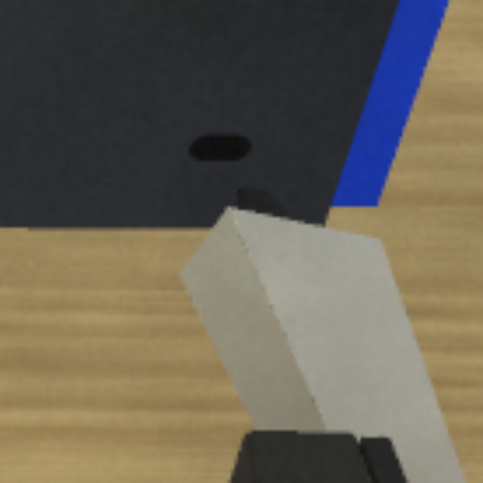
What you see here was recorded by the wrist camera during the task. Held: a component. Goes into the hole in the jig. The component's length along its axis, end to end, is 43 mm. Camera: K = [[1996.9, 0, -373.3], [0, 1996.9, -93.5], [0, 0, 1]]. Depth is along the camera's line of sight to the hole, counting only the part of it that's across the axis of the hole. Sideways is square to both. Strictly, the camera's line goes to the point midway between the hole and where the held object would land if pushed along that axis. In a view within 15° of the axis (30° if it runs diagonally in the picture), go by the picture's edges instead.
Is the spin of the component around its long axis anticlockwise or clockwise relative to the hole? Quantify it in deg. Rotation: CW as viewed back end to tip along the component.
17° clockwise
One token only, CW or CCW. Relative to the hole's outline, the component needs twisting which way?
CCW
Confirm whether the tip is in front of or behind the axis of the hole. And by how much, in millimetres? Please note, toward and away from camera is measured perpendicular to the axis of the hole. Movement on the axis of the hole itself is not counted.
4.5 mm in front
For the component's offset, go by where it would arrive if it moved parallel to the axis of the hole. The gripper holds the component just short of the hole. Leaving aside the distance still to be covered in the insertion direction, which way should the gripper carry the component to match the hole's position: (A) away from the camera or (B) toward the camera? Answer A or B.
A
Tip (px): (252, 194)
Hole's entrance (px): (220, 148)
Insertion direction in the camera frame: [-0.02, -0.59, 0.81]
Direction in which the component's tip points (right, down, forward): [-0.06, -0.61, 0.79]
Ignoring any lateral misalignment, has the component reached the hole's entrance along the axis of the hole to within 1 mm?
No
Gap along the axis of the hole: 10.0 mm
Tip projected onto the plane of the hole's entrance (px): (219, 106)
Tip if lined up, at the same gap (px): (253, 236)
